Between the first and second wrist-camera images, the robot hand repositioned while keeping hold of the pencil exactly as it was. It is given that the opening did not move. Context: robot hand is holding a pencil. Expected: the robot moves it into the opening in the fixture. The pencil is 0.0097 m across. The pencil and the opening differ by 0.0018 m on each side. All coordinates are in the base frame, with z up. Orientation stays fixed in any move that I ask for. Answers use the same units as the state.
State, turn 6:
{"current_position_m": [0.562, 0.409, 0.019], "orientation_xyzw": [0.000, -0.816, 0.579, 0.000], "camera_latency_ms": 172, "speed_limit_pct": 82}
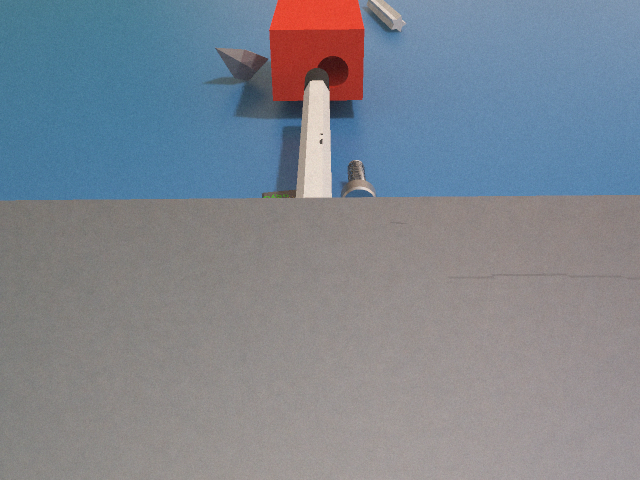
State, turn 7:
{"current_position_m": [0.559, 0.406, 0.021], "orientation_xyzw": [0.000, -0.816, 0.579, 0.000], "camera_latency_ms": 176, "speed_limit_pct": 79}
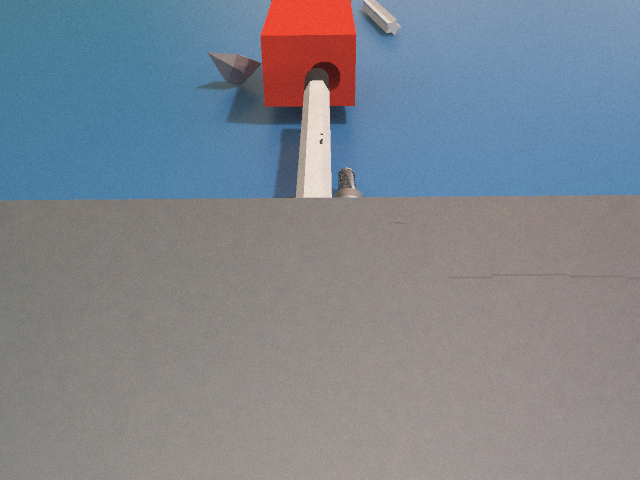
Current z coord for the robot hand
0.021 m

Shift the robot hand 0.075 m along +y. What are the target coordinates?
[0.559, 0.481, 0.021]

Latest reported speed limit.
79%
